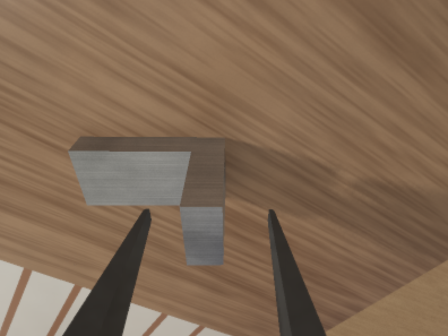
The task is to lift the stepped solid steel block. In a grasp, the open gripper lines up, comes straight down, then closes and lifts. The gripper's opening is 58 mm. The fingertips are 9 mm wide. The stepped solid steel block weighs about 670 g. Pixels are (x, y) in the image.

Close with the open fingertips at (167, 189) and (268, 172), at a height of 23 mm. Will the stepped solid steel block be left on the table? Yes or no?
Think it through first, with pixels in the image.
Way in: clear.
The fingers overlap it by 35 mm from their tips.
Width at the pads: 21 mm
Once gripped, the pads press on it head-on.
Weight: about 670 g
Center of mass: (172, 183), 22 mm horizontally from the middle of where it's gripped
The pads can hold that.
Answer: No
